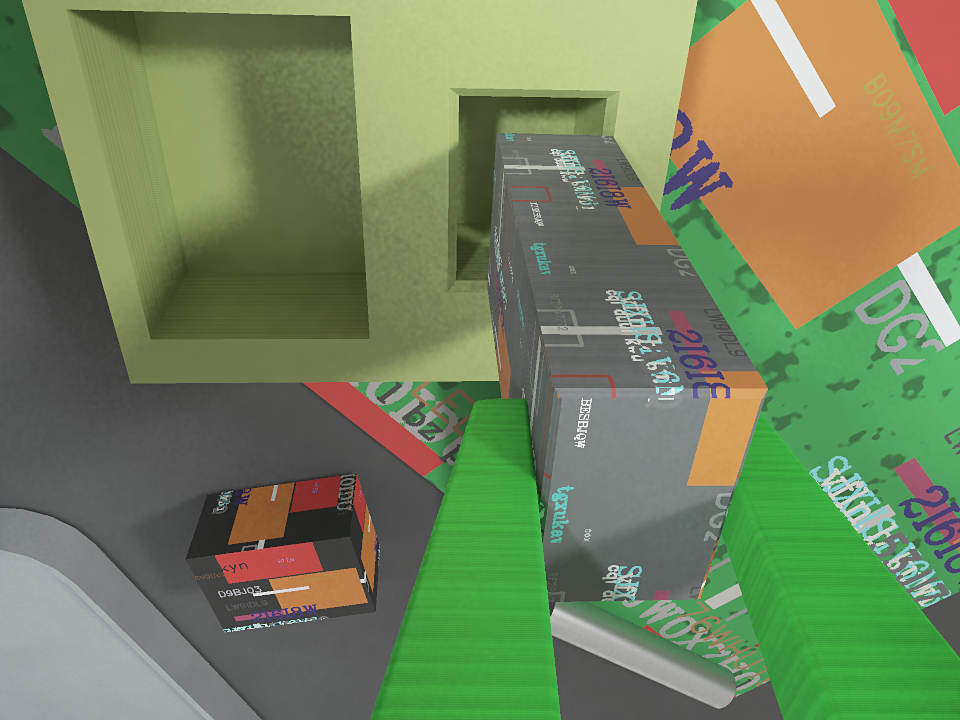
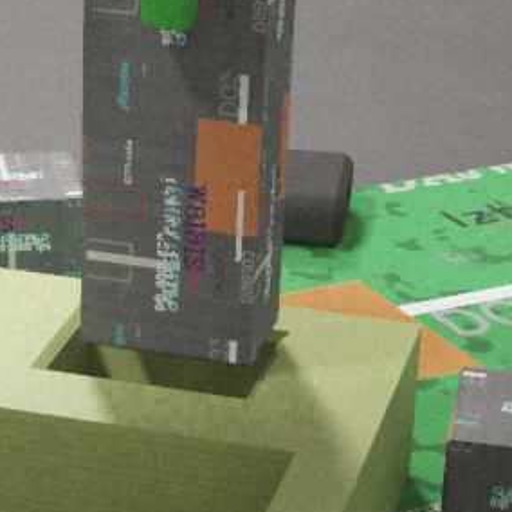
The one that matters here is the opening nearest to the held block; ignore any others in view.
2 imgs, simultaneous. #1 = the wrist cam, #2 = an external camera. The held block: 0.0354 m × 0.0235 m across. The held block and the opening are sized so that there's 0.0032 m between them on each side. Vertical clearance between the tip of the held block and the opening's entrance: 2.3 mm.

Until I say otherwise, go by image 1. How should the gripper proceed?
Shift the held block 2.8 mm left and 3.8 mm toward the camera. Then slide it straight in.
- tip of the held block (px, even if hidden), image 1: (546, 215)
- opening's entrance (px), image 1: (527, 199)
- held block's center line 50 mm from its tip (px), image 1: (585, 343)
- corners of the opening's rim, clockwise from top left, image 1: (459, 98), (608, 101), (585, 284), (456, 284)
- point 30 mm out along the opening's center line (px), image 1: (545, 263)
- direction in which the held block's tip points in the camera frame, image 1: [-0.06, -0.57, 0.82]
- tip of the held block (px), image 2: (180, 333)
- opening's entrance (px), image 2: (162, 349)
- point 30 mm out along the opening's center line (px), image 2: (166, 211)
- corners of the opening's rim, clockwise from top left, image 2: (86, 307), (279, 334), (244, 394), (41, 364)
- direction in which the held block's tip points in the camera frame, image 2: [-0.01, 0.91, 0.42]
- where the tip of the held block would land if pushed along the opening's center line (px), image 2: (180, 343)
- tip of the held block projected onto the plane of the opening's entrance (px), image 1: (544, 210)
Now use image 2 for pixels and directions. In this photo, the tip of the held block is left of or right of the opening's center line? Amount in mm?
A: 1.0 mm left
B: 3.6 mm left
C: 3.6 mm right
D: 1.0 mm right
C
